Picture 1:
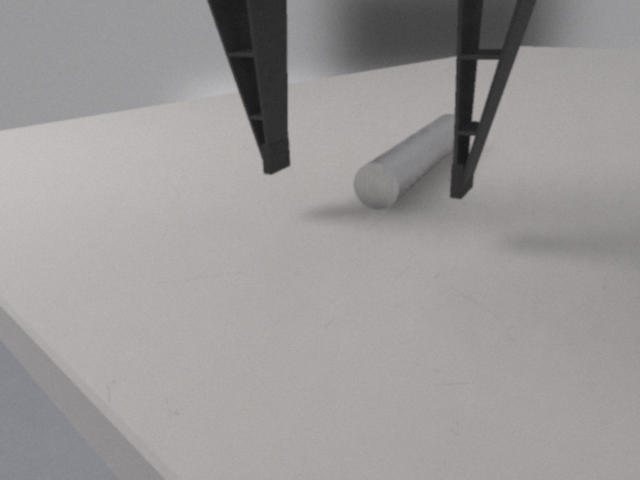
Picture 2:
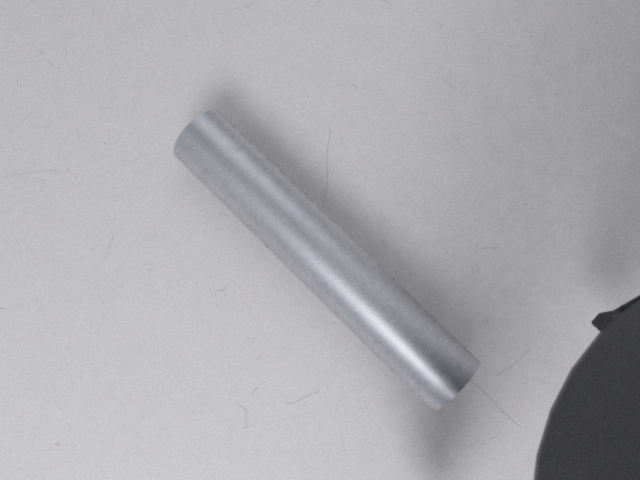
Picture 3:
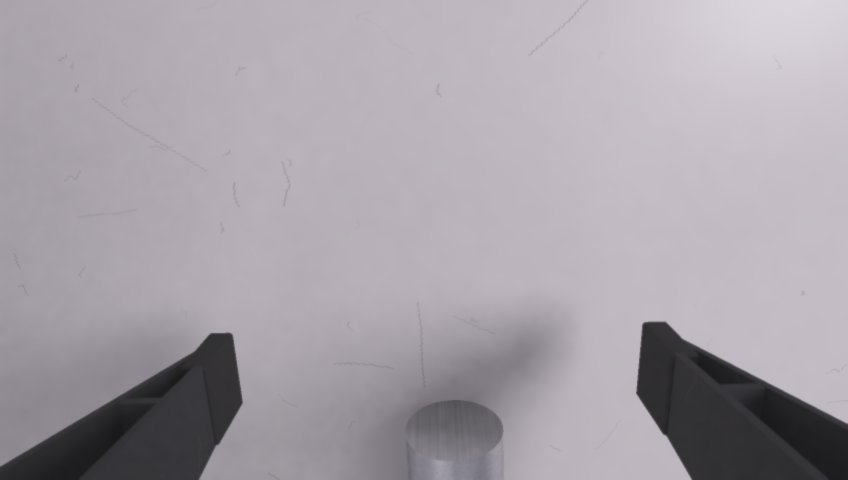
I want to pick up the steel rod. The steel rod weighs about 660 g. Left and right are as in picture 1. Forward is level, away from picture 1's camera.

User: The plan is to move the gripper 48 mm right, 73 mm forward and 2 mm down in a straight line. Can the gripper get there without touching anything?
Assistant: Yes
